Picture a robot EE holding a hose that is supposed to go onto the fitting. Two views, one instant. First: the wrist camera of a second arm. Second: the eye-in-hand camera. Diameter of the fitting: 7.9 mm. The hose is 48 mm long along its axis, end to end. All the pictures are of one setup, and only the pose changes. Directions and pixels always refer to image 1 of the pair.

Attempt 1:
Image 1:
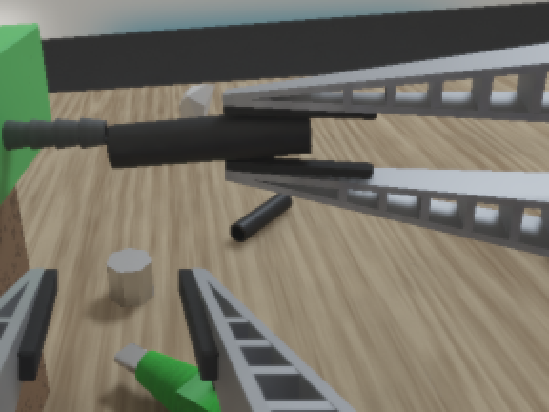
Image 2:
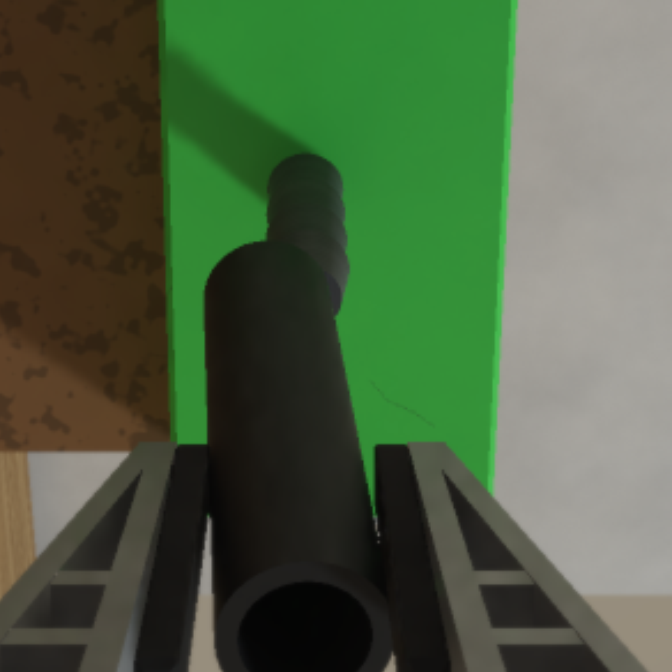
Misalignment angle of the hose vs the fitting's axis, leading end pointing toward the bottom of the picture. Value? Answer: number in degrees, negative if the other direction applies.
3

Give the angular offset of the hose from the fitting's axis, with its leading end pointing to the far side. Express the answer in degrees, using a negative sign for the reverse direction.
1
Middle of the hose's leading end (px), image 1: (111, 147)
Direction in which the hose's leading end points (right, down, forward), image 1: [-0.98, 0.08, 0.21]

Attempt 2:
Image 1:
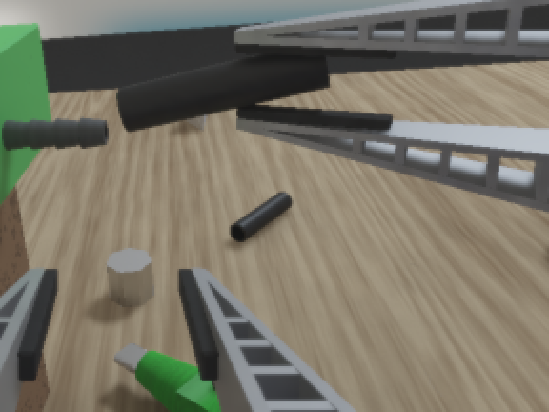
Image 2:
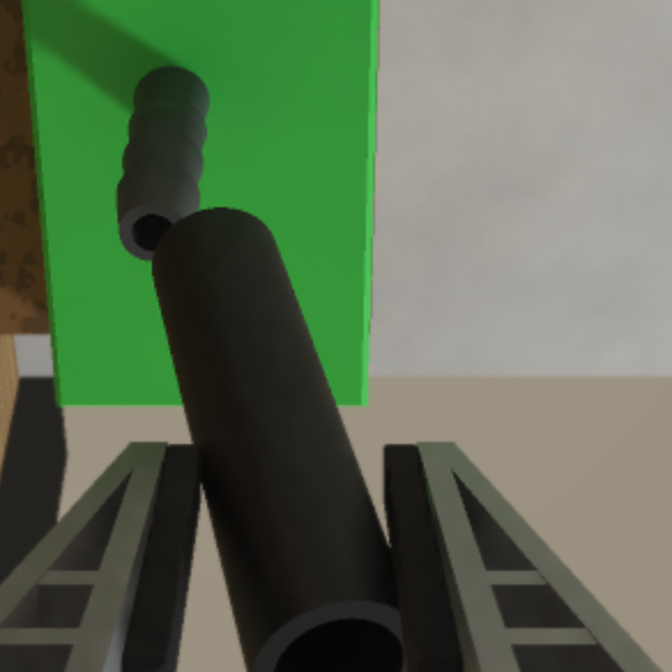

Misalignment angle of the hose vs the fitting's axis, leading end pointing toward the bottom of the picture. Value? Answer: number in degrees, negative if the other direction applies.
11

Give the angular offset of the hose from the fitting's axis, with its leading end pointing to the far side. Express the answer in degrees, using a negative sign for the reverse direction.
4
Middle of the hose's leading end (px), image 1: (123, 110)
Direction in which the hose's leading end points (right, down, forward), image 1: [-0.94, 0.20, 0.26]

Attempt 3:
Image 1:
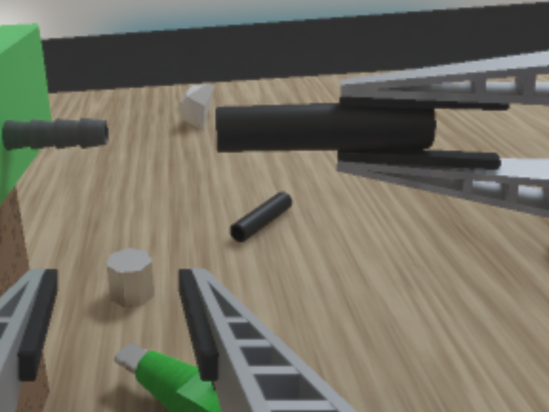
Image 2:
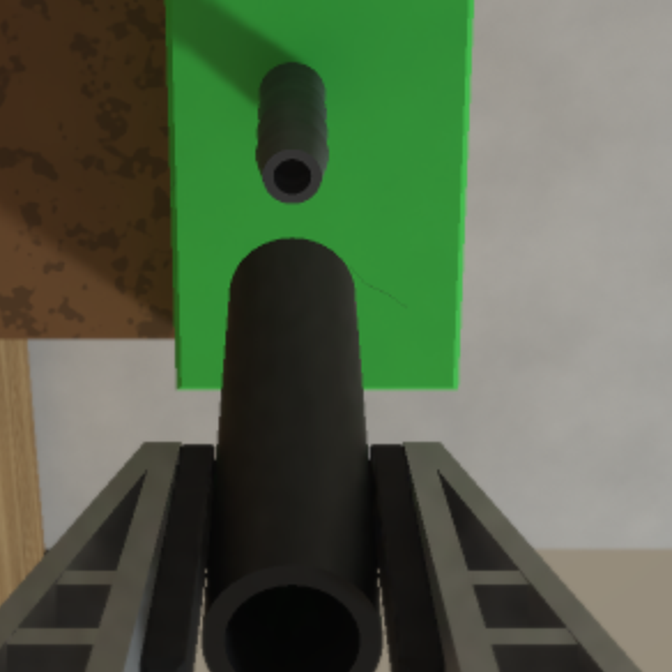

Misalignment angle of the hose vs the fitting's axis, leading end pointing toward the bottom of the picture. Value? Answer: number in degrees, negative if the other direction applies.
0

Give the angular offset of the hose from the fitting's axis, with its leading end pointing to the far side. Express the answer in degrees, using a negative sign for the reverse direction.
0
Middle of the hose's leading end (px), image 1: (216, 129)
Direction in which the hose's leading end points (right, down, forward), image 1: [-0.98, 0.02, 0.18]
